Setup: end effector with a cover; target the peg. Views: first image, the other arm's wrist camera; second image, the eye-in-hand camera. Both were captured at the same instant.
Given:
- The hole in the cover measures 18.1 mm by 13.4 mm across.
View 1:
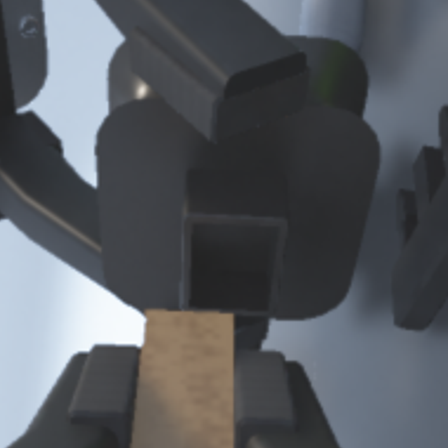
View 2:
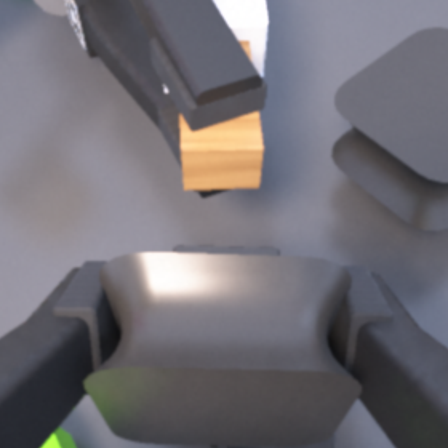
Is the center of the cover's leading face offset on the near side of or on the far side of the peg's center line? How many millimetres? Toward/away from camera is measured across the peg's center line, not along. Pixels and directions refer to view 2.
Far side, 6.3 mm
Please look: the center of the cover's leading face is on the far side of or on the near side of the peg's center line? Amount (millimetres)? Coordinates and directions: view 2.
Far side, 6.3 mm
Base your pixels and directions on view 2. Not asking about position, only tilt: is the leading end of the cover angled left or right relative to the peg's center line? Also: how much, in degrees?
Right, 5°
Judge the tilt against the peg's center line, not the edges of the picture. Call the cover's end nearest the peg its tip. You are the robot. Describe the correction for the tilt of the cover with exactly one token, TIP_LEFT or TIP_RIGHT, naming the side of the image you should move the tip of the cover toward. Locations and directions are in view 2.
TIP_LEFT
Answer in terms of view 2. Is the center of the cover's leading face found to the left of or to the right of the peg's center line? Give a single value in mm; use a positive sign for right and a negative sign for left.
-0.7
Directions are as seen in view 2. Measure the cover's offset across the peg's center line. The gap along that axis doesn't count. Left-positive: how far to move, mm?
-0.7 mm
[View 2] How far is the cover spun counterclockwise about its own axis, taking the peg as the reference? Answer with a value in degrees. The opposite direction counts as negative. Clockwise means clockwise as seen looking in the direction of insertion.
0
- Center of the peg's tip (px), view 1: (188, 356)
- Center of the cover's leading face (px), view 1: (232, 269)
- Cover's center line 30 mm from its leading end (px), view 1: (232, 157)
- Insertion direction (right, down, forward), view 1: [-0.02, 0.74, -0.67]
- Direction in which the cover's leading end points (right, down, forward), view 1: [-0.02, 0.79, -0.61]
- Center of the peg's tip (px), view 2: (222, 170)
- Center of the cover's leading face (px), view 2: (226, 267)
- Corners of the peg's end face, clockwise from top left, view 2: (181, 151), (263, 149), (259, 187), (184, 190)
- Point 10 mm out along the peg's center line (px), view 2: (225, 208)
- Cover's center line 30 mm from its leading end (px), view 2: (223, 406)
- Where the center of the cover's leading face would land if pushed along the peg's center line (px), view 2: (220, 189)
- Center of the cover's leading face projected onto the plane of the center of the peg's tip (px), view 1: (232, 356)
